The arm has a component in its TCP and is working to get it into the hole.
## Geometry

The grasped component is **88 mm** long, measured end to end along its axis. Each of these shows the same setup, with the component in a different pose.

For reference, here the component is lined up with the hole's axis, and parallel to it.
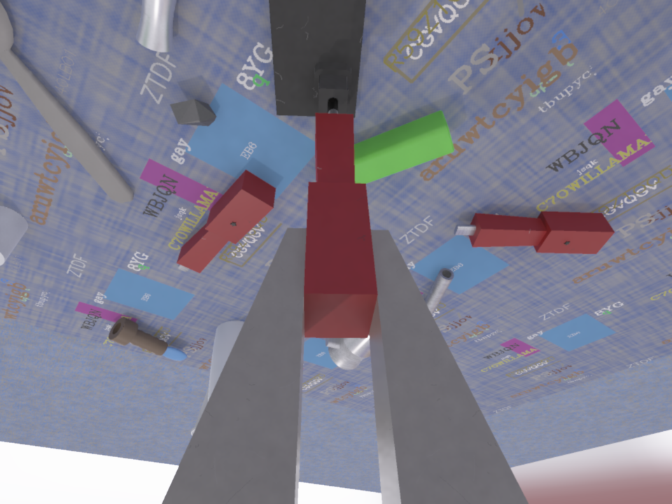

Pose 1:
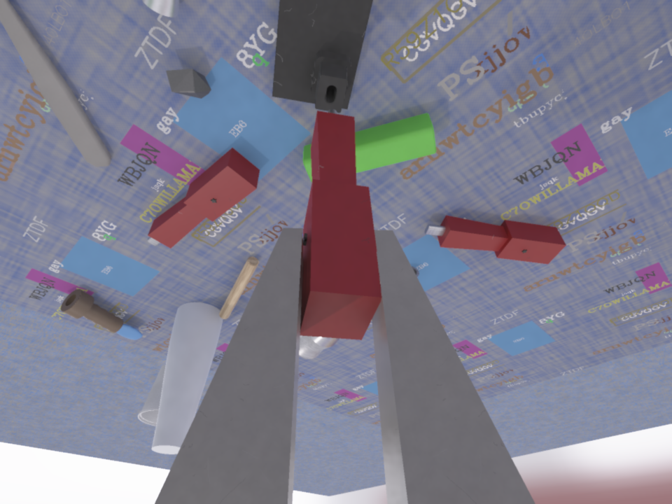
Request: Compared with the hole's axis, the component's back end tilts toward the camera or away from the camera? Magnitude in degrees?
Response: 0°

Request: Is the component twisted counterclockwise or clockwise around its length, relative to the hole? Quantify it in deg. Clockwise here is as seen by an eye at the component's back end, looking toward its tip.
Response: 0°

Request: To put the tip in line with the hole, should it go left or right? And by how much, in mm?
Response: right, 0.1 mm
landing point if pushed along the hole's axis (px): [330, 94]

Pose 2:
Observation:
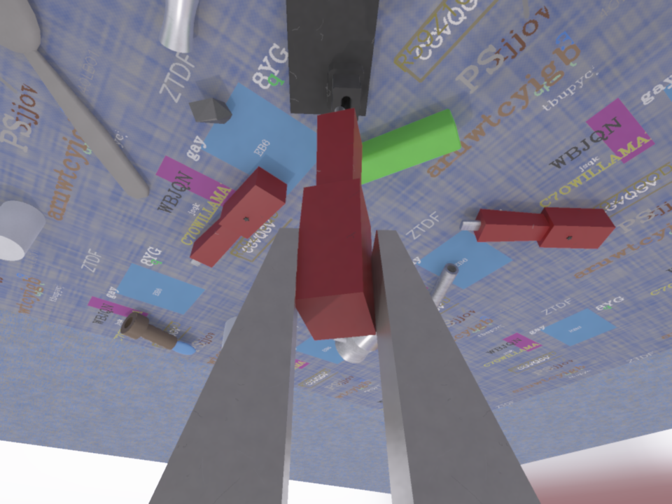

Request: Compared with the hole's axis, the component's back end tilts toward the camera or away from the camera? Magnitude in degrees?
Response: away, 1°

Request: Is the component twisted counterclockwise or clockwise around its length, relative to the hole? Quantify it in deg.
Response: counterclockwise, 16°

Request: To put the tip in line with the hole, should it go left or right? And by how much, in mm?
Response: right, 2.3 mm
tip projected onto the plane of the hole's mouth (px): [339, 95]

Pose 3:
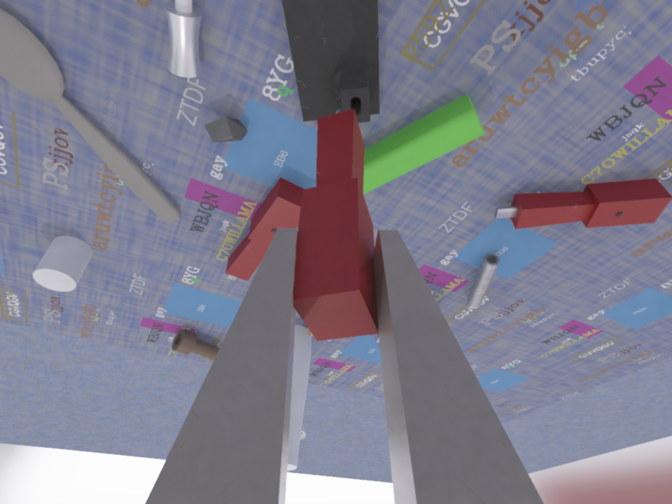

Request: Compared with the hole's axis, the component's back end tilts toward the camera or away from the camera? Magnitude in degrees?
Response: 0°

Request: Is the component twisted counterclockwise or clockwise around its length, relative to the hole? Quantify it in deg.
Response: counterclockwise, 11°

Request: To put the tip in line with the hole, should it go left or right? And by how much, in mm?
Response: right, 5.6 mm
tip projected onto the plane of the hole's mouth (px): [341, 102]

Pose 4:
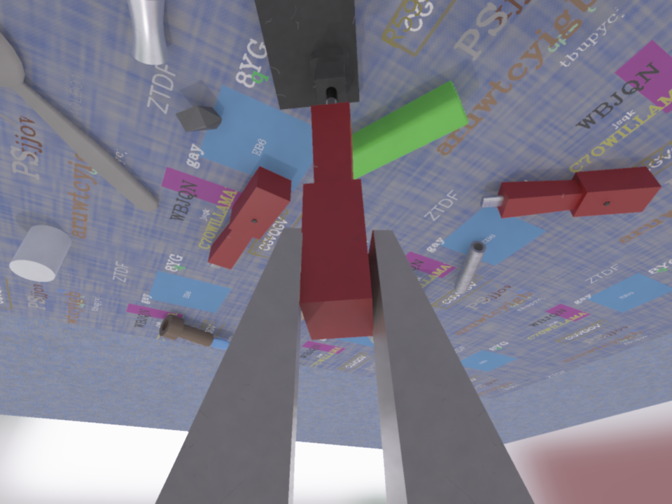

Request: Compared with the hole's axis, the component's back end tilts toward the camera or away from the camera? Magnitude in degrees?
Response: 0°

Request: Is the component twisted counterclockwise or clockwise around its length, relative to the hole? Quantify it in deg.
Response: 0°

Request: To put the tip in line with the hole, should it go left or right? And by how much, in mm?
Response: right, 0.1 mm
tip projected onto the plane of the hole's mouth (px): [331, 96]
